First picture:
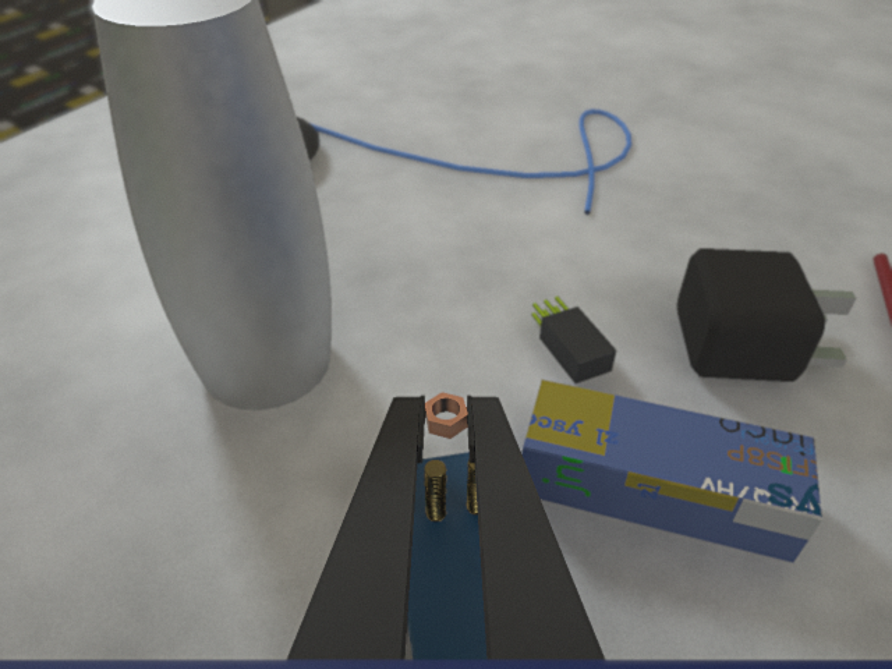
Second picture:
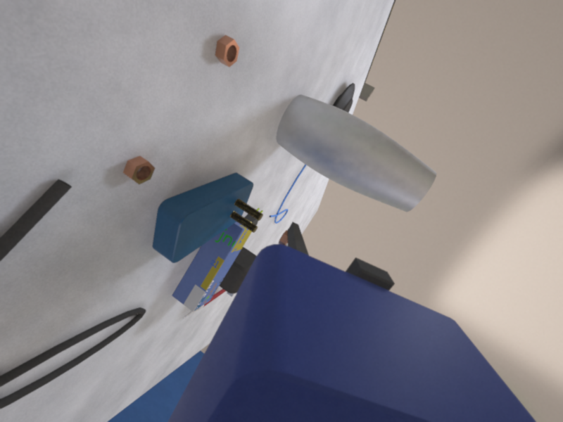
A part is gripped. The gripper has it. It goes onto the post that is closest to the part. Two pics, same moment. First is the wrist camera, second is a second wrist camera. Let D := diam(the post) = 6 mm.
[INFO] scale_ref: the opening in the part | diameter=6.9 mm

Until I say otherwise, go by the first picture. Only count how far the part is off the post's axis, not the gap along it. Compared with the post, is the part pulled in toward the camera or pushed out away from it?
Pulled in

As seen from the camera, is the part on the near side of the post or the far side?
near

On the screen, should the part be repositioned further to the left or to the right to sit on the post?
It should be repositioned further to the left.

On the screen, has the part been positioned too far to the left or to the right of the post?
It has been positioned too far to the right.

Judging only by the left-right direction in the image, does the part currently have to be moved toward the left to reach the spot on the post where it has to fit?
Yes
